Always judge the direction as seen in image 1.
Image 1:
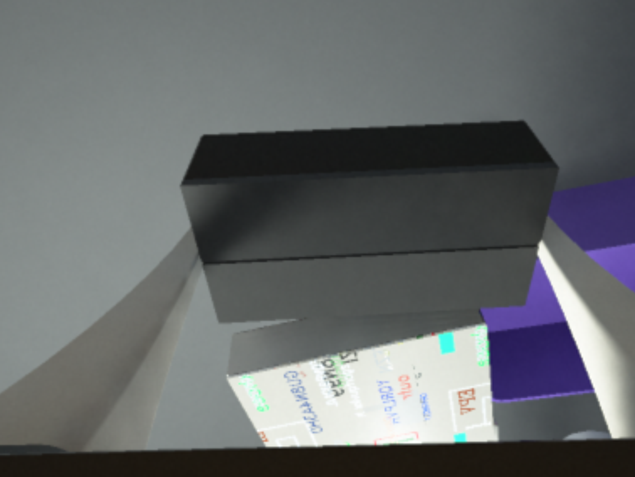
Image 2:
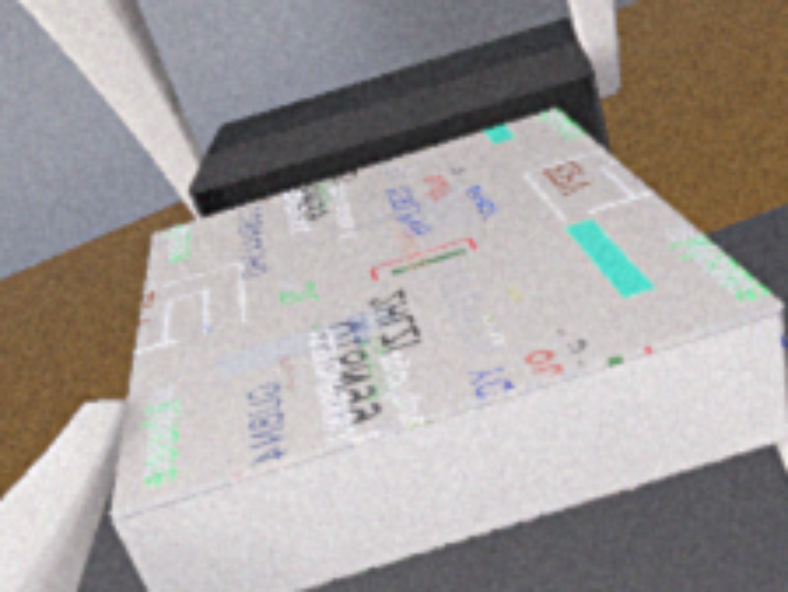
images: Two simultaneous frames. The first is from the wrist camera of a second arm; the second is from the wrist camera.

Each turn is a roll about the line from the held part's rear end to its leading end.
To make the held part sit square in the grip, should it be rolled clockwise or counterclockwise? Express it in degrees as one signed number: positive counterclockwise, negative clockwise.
13
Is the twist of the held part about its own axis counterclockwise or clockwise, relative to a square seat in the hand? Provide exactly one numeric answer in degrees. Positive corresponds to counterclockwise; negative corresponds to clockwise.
-13
